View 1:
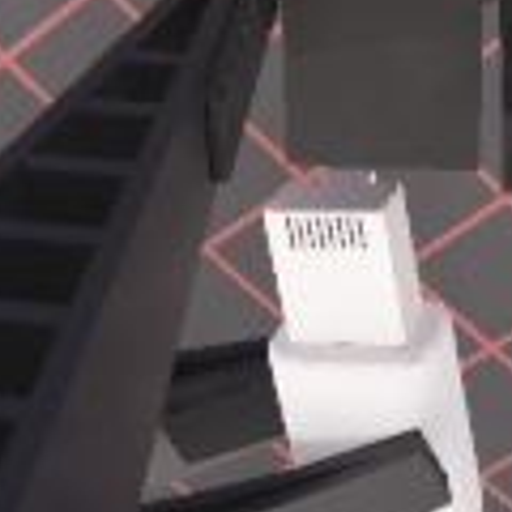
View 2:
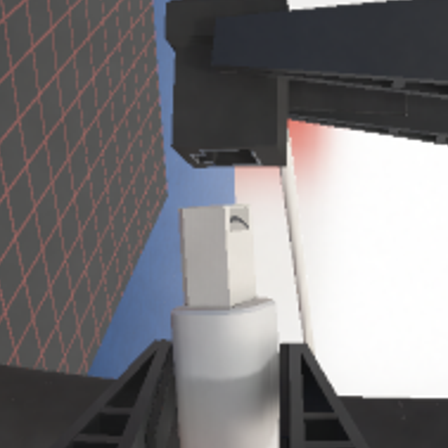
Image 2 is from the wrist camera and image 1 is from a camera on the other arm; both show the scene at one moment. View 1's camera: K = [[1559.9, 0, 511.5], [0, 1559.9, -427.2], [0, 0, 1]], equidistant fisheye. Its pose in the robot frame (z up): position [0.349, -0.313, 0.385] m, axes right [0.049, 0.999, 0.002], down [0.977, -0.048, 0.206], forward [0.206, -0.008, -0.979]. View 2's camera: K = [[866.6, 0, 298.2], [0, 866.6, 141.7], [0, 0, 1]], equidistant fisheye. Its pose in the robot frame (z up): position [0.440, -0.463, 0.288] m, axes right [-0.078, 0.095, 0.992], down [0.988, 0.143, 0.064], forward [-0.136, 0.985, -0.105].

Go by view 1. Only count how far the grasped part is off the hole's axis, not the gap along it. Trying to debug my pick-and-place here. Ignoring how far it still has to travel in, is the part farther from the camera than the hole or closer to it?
Farther
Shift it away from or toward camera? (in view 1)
Toward
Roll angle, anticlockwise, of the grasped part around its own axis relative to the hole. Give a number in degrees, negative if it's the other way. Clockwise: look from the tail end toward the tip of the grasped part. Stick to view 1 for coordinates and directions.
12
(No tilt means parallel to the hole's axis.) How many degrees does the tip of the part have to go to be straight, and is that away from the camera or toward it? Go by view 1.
4°, toward the camera
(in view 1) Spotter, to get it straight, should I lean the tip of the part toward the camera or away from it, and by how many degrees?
Toward the camera, 4°
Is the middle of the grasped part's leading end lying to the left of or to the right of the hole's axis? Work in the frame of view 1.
Left
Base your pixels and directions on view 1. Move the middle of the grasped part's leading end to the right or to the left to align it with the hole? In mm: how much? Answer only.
Right, 5.3 mm
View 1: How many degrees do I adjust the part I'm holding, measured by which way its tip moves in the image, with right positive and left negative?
8°
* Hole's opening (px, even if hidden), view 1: [388, 125]
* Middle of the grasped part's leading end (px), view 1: [332, 196]
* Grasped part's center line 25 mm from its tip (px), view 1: [374, 409]
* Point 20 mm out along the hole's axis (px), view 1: [390, 305]
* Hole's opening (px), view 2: [232, 157]
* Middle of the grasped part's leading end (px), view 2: [217, 205]
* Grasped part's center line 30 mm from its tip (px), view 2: [230, 399]
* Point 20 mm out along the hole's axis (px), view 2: [229, 283]
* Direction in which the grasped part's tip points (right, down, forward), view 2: [-0.06, -1.00, 0.07]
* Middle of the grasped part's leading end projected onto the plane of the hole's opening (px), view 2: [219, 150]
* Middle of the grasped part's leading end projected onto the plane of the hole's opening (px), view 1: [330, 117]
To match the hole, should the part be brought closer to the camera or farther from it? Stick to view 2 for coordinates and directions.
Farther
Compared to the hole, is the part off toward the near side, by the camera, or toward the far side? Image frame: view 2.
Toward the near side, 5.1 mm.
